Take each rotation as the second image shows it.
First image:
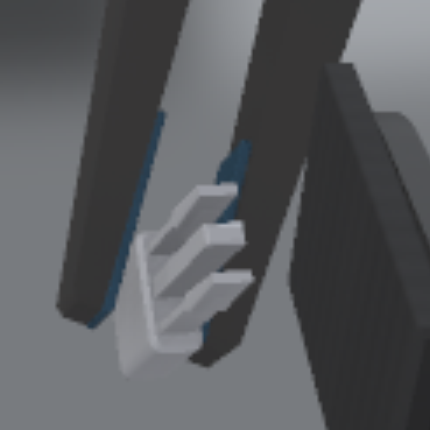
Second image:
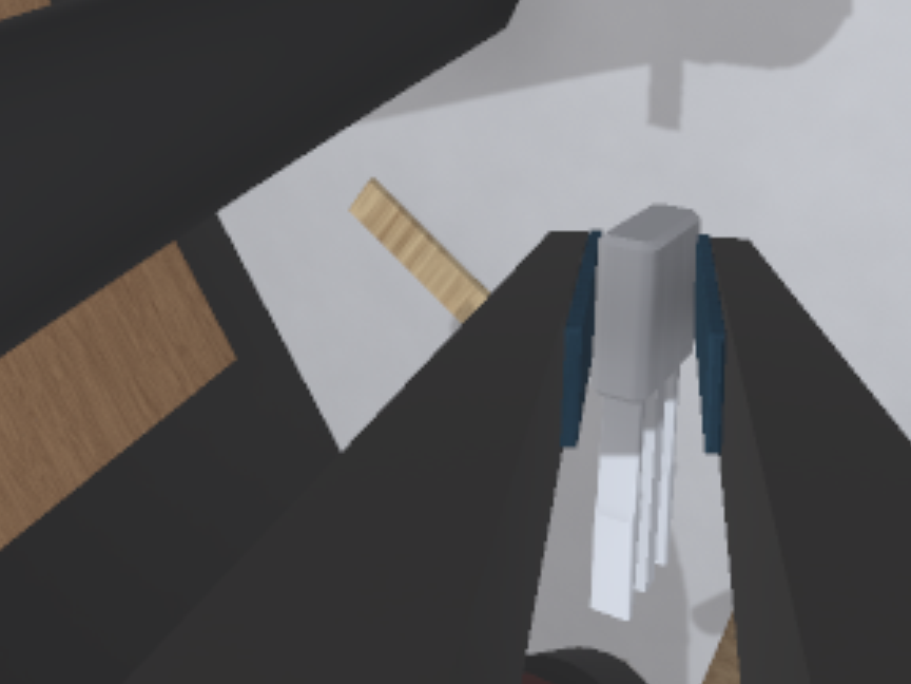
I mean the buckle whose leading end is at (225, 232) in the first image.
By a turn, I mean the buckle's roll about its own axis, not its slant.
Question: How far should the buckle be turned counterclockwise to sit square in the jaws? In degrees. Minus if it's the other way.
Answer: 22
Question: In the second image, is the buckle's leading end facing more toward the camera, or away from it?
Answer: away
